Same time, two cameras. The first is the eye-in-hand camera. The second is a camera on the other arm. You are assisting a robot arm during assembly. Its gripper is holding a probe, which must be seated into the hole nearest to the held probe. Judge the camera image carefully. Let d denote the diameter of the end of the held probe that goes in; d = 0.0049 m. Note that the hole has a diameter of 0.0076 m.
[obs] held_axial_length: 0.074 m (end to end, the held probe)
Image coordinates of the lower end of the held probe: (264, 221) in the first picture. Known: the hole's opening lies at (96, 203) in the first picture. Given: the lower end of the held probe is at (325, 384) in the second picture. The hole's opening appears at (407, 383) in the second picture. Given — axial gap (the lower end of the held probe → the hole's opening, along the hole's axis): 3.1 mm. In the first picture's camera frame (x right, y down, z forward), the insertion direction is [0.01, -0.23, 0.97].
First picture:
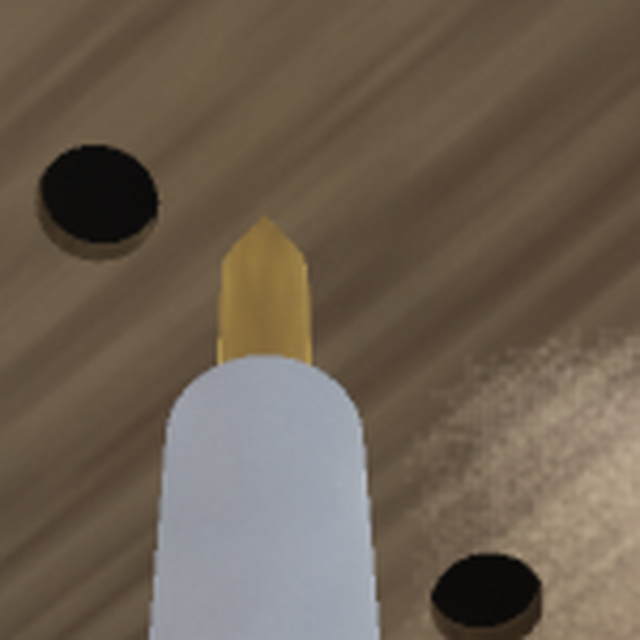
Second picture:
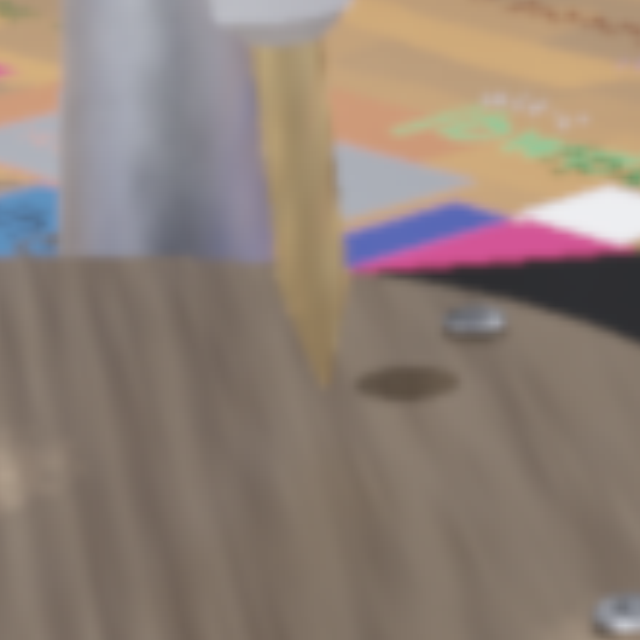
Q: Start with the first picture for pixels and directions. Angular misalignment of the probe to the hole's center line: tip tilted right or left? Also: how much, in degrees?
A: left, 1°
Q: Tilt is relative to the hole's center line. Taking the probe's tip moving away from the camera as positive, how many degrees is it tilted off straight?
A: -4°
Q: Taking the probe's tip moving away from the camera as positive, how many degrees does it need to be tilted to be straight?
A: 4°
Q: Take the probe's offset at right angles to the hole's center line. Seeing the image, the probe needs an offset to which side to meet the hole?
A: The left
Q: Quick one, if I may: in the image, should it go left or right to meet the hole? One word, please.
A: left
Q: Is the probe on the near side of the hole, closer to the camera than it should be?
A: Yes
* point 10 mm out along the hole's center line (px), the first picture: (81, 261)
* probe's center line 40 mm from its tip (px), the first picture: (264, 594)
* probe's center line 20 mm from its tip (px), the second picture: (293, 104)
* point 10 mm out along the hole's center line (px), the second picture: (402, 250)
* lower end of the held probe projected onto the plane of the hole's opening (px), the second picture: (326, 426)
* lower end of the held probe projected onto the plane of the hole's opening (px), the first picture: (265, 204)
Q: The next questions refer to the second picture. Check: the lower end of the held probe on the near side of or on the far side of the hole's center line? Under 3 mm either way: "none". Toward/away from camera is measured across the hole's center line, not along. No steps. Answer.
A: near side
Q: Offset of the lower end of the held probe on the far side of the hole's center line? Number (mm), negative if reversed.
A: -8.5
